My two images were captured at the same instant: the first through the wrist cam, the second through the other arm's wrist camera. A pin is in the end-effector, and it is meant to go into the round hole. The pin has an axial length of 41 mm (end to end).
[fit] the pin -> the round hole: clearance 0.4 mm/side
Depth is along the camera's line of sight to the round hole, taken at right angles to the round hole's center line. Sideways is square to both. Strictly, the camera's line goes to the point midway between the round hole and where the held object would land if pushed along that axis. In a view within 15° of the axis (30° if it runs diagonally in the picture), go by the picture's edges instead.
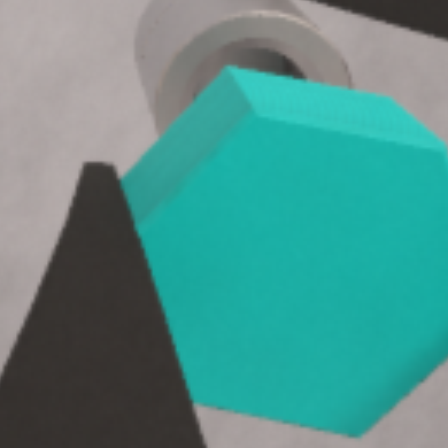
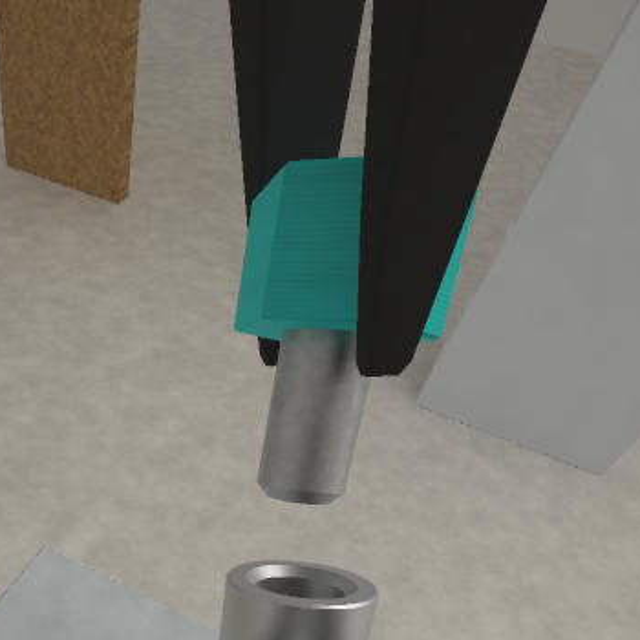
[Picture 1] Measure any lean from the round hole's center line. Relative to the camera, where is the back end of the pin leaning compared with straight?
Toward the camera

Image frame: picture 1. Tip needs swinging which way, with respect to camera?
Toward the camera.

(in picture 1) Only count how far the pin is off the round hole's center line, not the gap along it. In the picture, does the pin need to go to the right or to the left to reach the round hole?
It needs to go to the right.

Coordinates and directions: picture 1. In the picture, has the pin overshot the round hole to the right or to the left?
It has overshot to the left.

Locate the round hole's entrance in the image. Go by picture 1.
[253, 107]

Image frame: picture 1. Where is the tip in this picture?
[239, 145]

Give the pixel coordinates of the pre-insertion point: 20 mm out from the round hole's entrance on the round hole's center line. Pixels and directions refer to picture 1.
[287, 164]

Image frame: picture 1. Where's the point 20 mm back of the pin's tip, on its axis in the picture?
[267, 199]

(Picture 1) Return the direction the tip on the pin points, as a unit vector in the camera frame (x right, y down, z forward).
[0.12, -0.23, 0.97]

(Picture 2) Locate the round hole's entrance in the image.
[300, 580]

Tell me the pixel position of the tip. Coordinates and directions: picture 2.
[297, 499]

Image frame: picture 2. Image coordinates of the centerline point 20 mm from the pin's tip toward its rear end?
[325, 361]

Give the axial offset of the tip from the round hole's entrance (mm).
12.2 mm

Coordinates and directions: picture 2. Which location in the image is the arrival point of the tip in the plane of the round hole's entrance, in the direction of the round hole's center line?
[286, 573]

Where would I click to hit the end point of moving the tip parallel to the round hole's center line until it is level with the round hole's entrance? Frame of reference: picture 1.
[222, 112]

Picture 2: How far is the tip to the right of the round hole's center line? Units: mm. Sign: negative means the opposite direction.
-2.5

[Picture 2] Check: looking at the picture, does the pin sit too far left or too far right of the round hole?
Too far left
